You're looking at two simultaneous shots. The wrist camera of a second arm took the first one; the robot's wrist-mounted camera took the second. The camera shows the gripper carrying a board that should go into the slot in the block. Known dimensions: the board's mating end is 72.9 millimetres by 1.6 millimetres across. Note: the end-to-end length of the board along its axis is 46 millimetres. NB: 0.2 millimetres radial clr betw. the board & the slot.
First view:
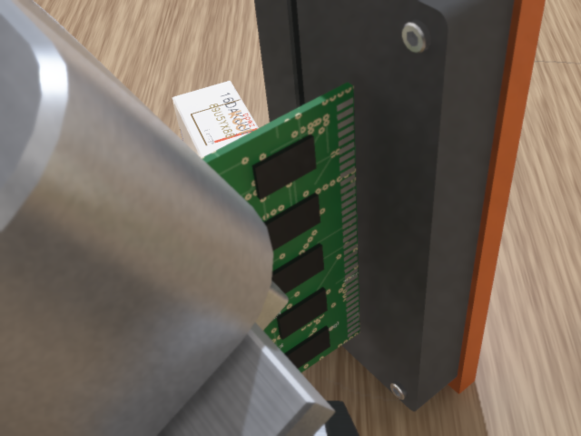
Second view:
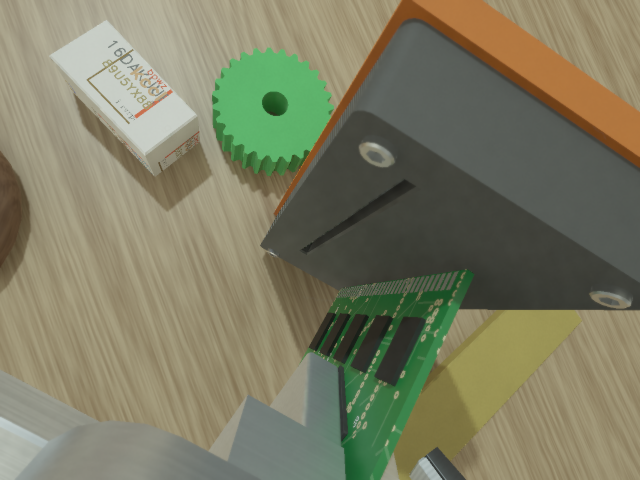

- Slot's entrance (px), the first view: [304, 146]
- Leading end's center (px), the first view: [355, 227]
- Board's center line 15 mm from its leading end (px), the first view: [298, 263]
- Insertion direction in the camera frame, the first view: [0.78, -0.49, 0.40]
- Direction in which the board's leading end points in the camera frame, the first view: [0.80, -0.47, 0.37]
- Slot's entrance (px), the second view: [336, 231]
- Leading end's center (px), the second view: [385, 282]
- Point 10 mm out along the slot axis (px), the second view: [316, 270]
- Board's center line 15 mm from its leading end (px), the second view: [357, 336]
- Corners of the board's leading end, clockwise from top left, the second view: [342, 287], [462, 269], [469, 274], [346, 290]
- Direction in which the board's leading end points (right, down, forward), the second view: [0.49, -0.83, 0.26]
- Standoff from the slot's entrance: 0.0022 m
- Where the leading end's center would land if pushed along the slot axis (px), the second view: [389, 275]
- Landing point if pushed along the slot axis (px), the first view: [363, 222]

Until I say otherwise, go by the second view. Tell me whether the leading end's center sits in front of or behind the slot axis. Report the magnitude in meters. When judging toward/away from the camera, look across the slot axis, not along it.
Behind, 0.0141 m

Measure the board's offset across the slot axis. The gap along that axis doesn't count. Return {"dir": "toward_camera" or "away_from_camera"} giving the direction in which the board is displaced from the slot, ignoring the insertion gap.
{"dir": "away_from_camera"}

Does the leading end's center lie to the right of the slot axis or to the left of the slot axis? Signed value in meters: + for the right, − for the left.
0.0156

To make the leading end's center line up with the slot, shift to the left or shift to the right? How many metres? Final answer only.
Left, 0.0156 m

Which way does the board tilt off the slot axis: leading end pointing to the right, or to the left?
Right
